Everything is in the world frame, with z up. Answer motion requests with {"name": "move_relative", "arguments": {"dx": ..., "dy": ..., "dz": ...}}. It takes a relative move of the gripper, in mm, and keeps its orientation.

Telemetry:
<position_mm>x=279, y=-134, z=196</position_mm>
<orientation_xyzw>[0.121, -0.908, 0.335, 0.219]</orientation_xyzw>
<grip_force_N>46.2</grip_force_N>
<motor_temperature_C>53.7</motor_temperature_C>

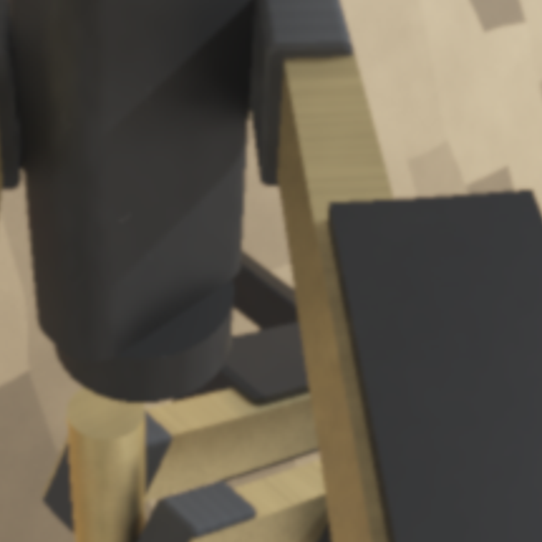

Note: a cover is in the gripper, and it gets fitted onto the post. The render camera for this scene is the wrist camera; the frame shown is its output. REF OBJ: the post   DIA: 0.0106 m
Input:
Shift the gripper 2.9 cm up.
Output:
{"name": "move_relative", "arguments": {"dx": 0, "dy": 0, "dz": 29}}
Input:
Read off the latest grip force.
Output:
46.2 N
